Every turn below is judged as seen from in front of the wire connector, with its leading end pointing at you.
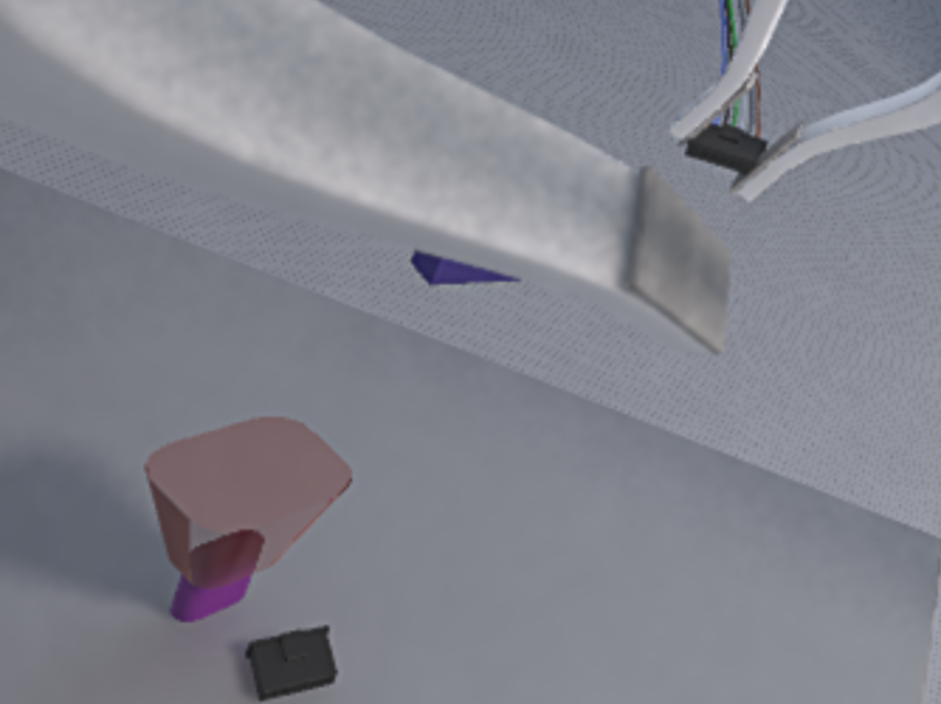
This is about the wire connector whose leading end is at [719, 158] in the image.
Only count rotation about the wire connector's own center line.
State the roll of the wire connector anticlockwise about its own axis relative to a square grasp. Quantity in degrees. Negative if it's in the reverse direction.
29.2
